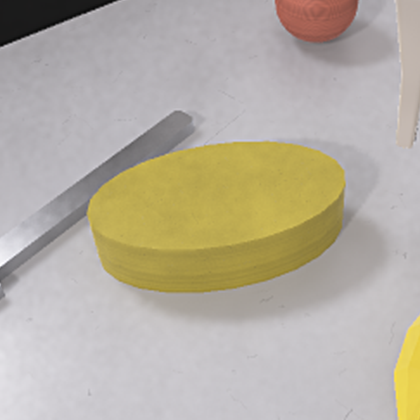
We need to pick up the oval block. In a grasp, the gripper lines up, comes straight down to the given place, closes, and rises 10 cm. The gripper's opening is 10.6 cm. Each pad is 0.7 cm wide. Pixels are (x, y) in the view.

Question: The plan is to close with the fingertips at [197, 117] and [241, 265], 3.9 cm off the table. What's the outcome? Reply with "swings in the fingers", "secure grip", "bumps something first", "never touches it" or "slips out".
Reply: never touches it
